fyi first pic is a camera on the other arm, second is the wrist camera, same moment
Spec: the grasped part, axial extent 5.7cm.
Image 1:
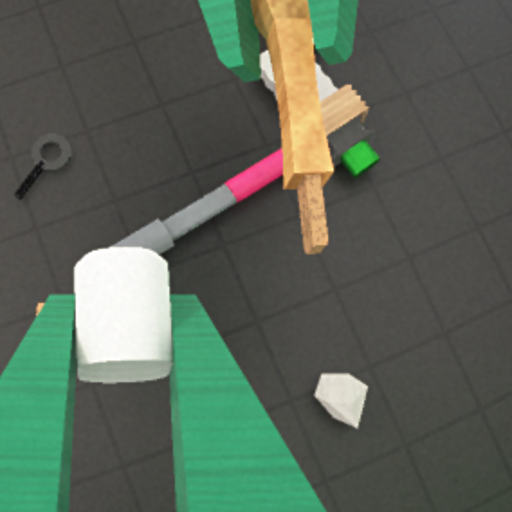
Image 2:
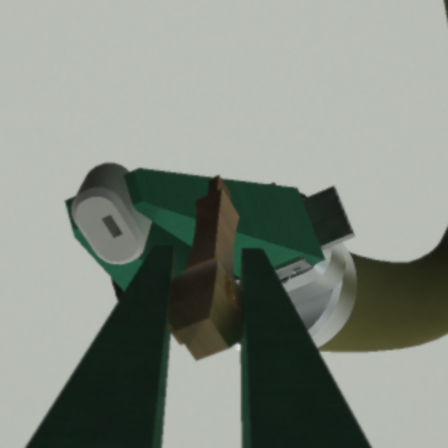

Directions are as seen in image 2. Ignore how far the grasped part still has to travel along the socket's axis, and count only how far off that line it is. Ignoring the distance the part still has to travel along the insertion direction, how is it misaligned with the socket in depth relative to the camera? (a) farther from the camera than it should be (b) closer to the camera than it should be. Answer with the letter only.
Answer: b
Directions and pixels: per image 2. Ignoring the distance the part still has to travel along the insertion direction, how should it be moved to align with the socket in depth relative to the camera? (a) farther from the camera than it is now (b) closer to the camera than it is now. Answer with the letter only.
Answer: a
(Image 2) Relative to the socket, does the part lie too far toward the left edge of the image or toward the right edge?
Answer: It lies too far toward the right edge.
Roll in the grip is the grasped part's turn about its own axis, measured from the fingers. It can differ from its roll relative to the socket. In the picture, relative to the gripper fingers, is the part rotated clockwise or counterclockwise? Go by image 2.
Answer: It's rotated counterclockwise.
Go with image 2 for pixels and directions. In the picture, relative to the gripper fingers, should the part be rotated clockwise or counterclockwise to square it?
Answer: It should be rotated clockwise.
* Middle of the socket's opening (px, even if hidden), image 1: (131, 265)
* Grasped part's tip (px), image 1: (316, 249)
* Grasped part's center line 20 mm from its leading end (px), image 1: (302, 130)
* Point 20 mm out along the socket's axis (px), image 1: (125, 143)
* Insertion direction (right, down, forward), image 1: [0.04, 0.91, -0.42]
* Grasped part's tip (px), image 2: (220, 185)
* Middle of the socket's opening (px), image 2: (112, 226)
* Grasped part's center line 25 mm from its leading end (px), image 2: (213, 240)
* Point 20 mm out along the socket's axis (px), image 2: (95, 270)
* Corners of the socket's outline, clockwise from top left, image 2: (101, 218), (110, 214), (123, 234), (113, 238)
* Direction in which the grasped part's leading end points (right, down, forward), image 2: [0.06, -0.36, 0.93]
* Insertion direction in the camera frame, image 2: [0.07, -0.35, 0.94]
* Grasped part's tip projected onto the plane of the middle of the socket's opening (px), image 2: (220, 183)
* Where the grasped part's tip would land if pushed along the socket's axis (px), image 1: (317, 255)
